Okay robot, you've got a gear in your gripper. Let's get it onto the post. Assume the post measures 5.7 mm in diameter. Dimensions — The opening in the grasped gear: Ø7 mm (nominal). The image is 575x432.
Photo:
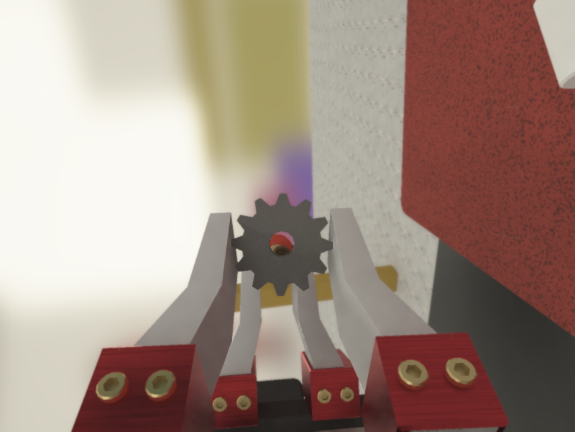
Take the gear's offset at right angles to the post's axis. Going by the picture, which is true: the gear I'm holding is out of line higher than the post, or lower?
higher

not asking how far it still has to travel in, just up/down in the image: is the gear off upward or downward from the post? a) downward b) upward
b

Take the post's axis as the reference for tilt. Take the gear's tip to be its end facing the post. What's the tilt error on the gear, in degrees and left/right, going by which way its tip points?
4° right

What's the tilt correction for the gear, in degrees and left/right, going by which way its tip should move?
4° left
